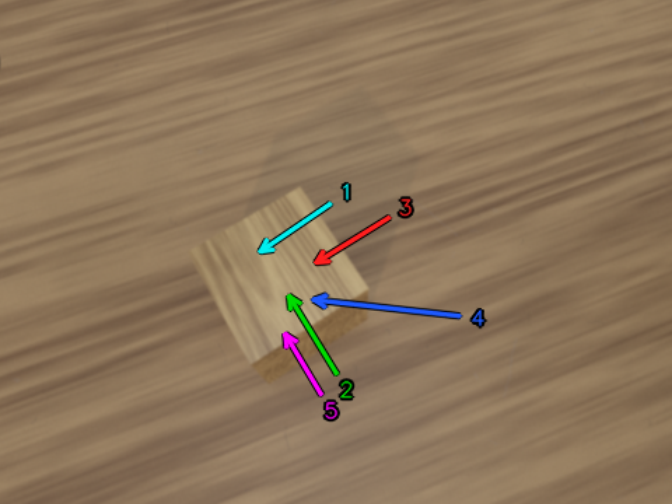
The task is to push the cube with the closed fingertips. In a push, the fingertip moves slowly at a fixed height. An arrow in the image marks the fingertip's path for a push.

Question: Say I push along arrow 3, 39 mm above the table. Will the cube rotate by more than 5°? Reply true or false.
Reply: false
